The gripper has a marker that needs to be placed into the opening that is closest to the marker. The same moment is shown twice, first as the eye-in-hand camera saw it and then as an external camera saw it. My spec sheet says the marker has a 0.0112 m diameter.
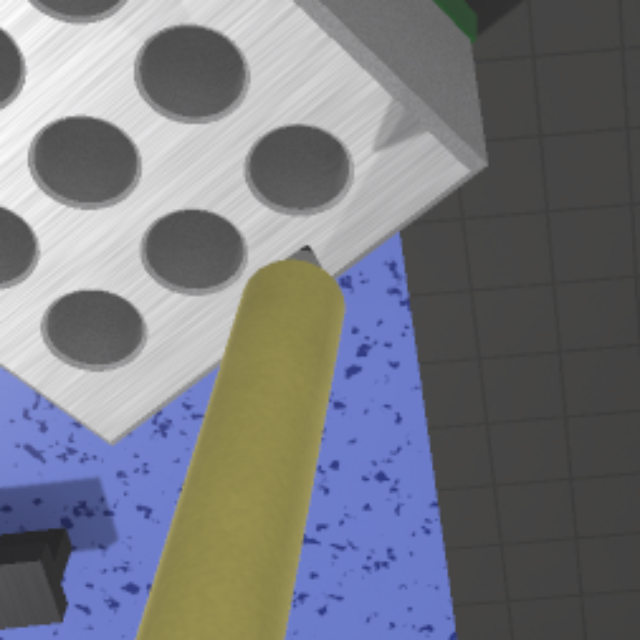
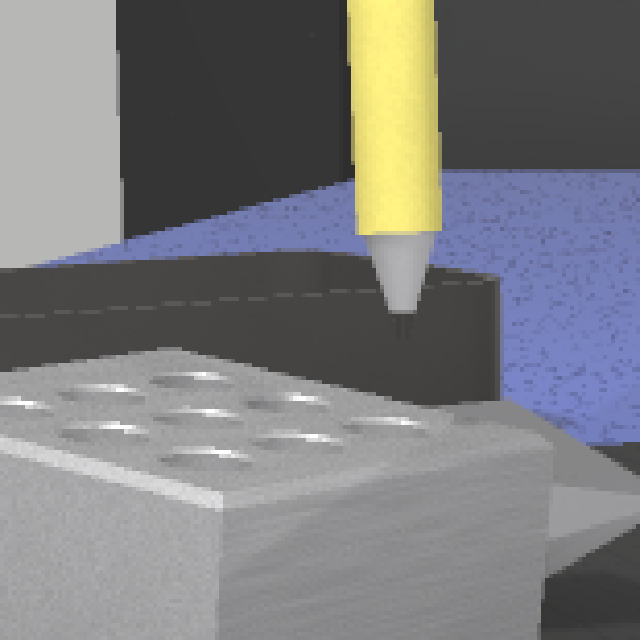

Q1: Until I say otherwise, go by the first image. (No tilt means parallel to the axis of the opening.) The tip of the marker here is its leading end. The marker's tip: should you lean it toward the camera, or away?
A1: toward
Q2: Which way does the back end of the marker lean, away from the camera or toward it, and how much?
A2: Toward the camera, 9 degrees.
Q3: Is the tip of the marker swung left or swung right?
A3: It's swung right.
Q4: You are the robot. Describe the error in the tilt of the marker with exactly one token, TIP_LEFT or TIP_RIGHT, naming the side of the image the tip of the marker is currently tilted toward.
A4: TIP_RIGHT
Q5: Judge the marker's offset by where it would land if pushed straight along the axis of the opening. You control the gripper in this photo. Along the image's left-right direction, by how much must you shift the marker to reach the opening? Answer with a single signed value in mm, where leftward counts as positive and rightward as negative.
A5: +1.1 mm
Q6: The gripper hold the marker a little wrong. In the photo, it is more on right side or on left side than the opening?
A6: Right side
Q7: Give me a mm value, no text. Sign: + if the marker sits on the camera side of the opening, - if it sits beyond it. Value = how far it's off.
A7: -2.8
